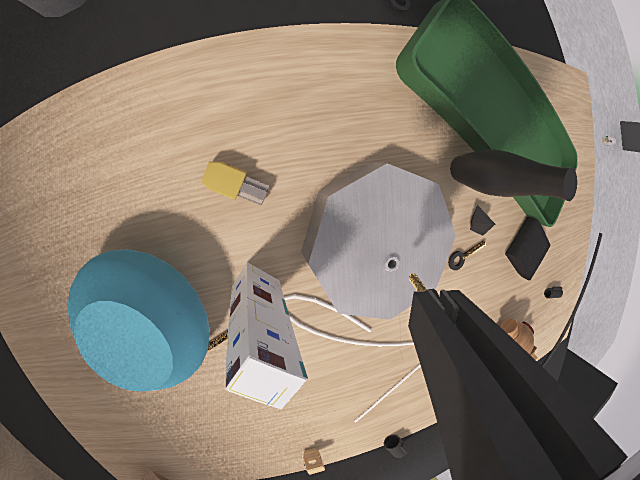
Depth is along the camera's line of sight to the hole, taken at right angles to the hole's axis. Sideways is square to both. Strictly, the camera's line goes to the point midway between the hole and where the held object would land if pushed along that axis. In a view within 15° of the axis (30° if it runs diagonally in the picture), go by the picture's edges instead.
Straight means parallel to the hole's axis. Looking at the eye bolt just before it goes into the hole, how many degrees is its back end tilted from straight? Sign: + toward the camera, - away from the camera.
+11°

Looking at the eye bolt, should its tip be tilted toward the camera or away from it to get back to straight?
toward

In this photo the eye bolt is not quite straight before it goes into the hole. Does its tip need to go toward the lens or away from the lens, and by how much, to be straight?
Toward the lens, 11°

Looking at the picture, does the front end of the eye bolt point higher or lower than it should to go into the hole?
higher

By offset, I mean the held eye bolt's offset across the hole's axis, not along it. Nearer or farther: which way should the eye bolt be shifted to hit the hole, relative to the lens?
Nearer

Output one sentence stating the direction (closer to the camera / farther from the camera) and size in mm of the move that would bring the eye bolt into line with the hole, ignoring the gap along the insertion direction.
Move it 3.0 mm closer to the camera.

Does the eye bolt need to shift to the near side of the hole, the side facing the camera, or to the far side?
near
